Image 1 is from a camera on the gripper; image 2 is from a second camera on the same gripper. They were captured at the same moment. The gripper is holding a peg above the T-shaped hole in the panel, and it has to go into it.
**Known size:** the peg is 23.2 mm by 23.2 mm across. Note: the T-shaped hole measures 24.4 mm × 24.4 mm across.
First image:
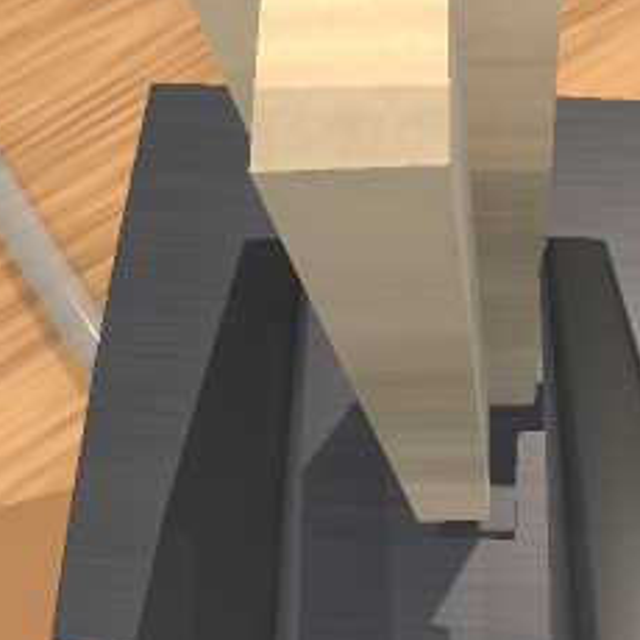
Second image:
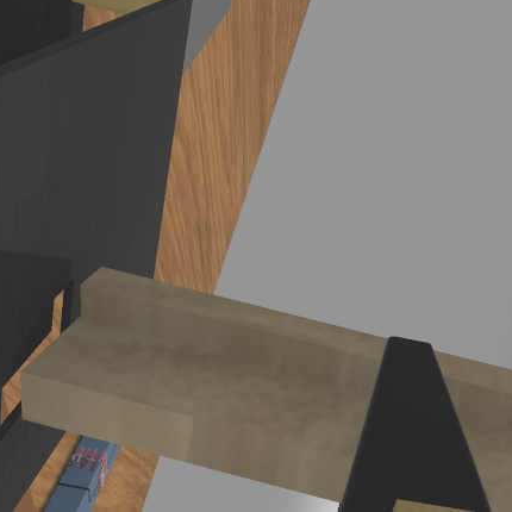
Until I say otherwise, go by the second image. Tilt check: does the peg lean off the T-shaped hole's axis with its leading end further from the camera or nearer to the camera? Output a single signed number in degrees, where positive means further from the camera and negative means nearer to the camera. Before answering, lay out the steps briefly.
If it were straight, the peg would be seen about 73° from end-on
It's seen about 64° from end-on
Its tail end leans 73 - 64 = 9° nearer to the camera, so its leading end points further from the camera
Answer: 9
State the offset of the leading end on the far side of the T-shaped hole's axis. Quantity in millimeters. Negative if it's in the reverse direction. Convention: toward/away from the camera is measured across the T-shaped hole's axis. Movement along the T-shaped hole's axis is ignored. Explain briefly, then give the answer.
The second image: leading end at [64, 353], T-shaped hole at [37, 370]
The first image: leading end at [453, 439], T-shaped hole at [478, 457]
Let g be the gap along the axis, d the offset away from the second image's camera, and s the offset downward in the second image
s ≈ -3.6 mm
In the second image it looks 3.2 mm out along the axis: 0.95 g + 0.31 d = 3.2
In the first image it looks 2.0 mm out along the axis: 0.34 g + 0.77 d - 0.54 s = 2.0
Solving: g = 3.9 mm, d = -1.7 mm
Answer: -1.7
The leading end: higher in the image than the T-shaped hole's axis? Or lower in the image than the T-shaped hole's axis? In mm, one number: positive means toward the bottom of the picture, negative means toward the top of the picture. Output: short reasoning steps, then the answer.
Leading end at [64, 353], T-shaped hole at [37, 370]
Gap along the axis ≈ 3.8 mm
Pushed straight in, it lands at [42, 349]
Its miss has a component of 21.6 px toward the top of the picture
Scale that way ≈ 6.05 px/mm
Offset = 21.6 / 6.05 = 3.6 mm
Answer: -3.6
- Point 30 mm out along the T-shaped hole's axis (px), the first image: [488, 372]
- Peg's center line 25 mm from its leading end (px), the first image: [444, 395]
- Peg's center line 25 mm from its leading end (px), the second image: [199, 388]
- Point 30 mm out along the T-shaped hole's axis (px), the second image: [207, 404]
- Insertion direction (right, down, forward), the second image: [-0.97, -0.24, -0.11]
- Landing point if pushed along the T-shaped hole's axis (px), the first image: [452, 449]
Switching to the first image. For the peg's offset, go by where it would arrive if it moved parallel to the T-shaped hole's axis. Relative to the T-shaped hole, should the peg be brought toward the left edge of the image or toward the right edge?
It should be brought toward the right edge.
